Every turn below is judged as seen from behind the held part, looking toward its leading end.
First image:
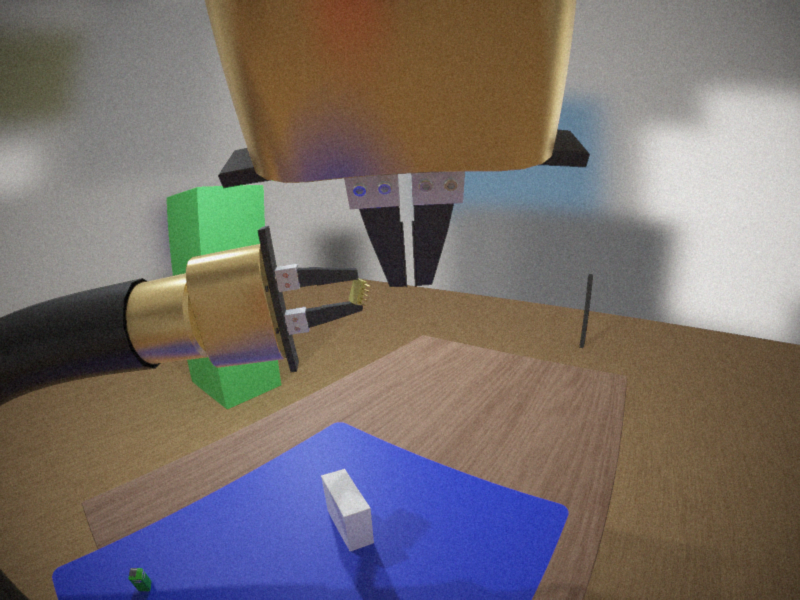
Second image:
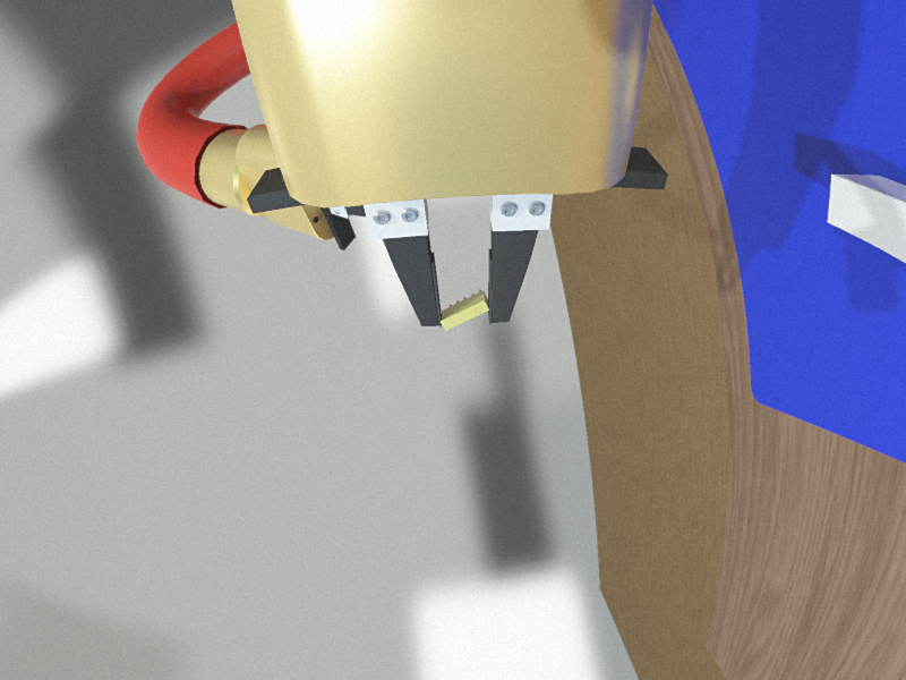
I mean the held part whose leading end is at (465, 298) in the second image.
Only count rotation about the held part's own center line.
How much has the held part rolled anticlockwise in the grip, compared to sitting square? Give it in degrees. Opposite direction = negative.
24.2

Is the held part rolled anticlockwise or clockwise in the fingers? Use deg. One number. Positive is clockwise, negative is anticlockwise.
-24.2

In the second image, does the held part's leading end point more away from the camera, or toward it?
Away

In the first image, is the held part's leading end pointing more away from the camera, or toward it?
Toward
